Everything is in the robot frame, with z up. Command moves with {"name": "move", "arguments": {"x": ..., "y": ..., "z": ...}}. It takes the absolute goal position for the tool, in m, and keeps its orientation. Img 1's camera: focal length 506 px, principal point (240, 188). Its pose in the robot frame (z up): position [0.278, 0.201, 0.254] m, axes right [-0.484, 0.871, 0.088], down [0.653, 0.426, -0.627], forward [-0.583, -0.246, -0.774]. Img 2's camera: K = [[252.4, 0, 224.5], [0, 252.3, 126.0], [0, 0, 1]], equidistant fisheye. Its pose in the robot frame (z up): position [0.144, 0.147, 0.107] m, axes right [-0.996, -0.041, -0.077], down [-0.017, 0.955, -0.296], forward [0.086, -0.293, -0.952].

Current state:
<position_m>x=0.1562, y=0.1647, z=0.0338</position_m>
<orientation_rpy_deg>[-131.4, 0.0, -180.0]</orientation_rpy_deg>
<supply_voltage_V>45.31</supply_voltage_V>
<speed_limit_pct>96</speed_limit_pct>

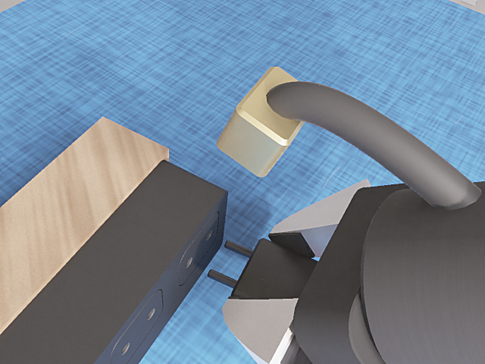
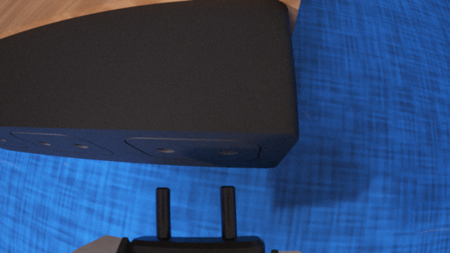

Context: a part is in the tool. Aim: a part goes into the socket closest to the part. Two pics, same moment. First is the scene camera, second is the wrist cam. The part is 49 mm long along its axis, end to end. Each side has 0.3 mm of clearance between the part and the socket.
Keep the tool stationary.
{"name": "move", "arguments": {"x": 0.1562, "y": 0.1647, "z": 0.0338}}
